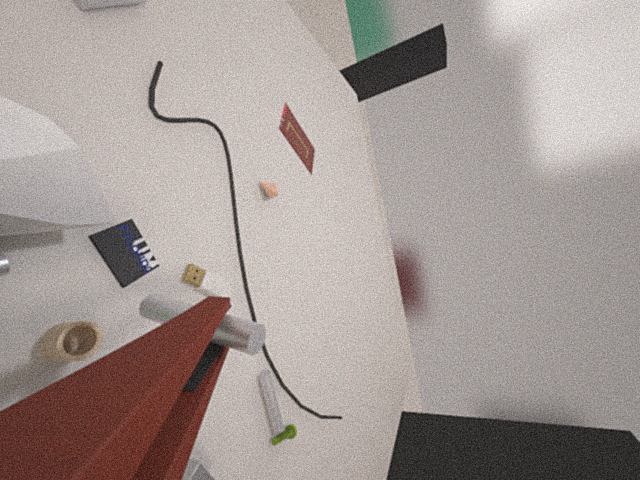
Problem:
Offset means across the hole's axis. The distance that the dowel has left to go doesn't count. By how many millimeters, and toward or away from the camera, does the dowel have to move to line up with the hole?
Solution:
4.8 mm toward the camera.
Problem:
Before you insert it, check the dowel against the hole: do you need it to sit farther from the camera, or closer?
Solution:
Closer
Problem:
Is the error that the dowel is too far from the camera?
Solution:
Yes
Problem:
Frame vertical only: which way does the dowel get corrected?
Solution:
Toward the bottom
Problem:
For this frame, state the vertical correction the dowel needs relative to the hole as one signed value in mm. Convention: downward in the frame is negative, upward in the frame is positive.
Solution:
-11.9 mm
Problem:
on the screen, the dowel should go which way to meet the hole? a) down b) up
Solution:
a
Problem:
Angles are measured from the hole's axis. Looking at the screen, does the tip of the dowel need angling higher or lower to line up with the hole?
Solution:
Lower
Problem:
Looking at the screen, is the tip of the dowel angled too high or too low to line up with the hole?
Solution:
Too high
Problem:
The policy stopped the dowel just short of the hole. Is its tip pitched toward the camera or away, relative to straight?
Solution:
Its tip is pitched toward the camera.
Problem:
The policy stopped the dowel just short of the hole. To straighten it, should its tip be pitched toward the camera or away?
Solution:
Its tip should be pitched away from the camera.
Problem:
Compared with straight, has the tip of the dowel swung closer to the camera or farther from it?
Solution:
closer
